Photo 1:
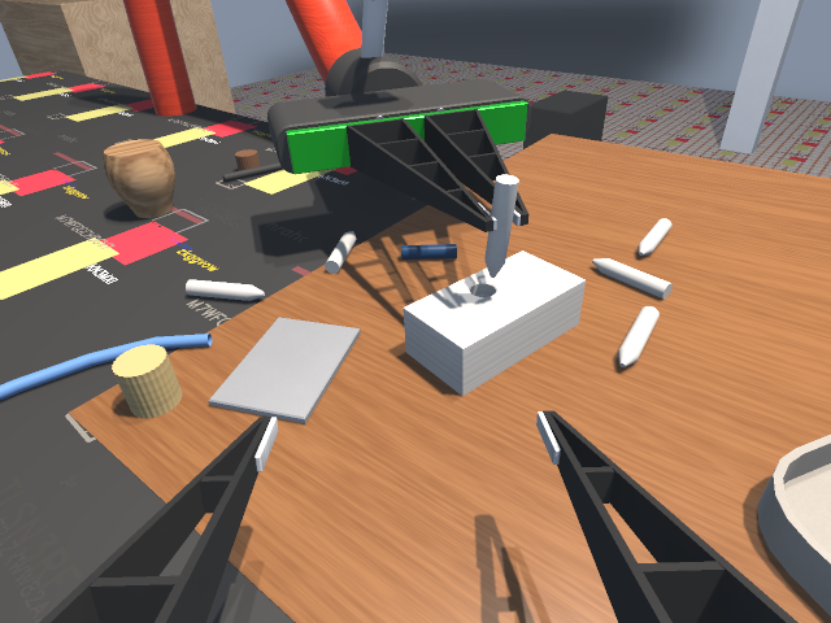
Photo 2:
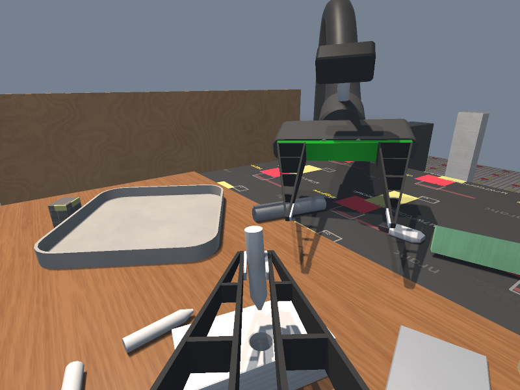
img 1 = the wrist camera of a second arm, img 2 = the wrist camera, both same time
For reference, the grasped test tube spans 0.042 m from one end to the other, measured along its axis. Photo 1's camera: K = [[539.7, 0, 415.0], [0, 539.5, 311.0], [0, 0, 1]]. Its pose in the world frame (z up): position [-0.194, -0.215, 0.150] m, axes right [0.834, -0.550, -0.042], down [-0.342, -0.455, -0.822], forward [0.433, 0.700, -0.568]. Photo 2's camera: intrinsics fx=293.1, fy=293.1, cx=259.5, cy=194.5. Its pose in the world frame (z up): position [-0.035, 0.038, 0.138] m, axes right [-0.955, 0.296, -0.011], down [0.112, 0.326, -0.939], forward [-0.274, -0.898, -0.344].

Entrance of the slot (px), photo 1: [483, 289]
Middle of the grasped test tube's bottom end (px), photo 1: [492, 276]
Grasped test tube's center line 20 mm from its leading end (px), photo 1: [499, 233]
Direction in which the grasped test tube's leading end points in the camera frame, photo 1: [-0.04, 0.78, 0.62]
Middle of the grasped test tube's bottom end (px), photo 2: [259, 308]
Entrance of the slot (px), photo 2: [261, 340]
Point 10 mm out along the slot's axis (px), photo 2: [260, 324]
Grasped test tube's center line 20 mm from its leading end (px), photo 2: [256, 272]
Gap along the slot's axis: 11 mm
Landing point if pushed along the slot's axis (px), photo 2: [260, 326]
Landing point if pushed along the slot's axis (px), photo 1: [491, 299]

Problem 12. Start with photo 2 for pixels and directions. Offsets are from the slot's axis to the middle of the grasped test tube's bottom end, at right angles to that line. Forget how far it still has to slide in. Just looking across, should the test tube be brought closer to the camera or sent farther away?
closer

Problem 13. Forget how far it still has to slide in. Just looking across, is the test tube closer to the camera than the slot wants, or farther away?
farther away

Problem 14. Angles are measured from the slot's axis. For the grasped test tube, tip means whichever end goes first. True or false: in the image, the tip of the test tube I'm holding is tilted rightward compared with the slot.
True

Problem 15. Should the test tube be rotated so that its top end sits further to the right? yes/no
yes

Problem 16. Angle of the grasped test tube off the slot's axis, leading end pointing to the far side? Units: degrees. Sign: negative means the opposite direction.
-5

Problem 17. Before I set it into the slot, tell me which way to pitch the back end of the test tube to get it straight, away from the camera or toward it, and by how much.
Toward the camera by 5°

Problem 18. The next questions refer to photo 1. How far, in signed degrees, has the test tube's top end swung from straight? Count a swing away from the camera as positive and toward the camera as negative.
-3°

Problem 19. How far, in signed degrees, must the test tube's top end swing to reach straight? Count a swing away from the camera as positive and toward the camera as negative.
+3°
